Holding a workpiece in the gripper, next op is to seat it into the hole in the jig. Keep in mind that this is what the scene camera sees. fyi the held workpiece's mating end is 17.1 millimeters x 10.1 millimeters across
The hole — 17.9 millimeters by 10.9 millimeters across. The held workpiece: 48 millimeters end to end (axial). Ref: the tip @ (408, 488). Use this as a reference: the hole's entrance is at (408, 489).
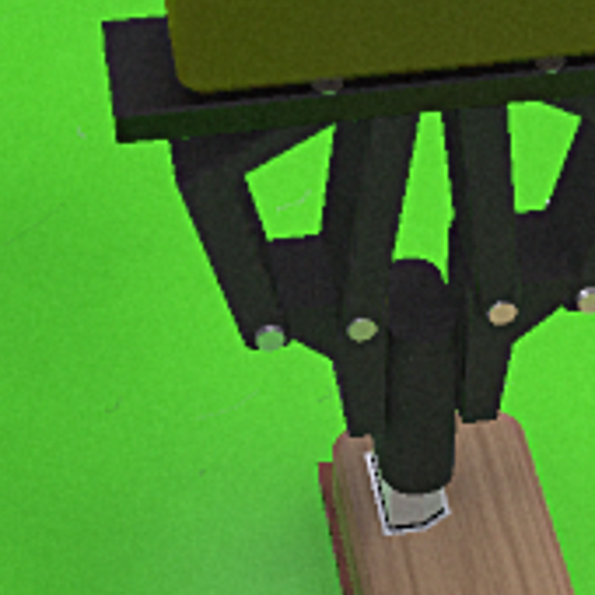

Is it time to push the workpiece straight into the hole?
Yes. It's lined up and straight, so guide it straight in.
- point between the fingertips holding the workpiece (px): (414, 392)
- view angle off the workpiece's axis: 41 degrees
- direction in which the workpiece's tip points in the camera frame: [-0.01, 0.79, 0.61]
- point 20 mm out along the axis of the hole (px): (411, 414)
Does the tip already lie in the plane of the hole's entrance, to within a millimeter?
yes
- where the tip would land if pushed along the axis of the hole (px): (408, 488)
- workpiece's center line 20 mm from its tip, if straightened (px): (411, 412)
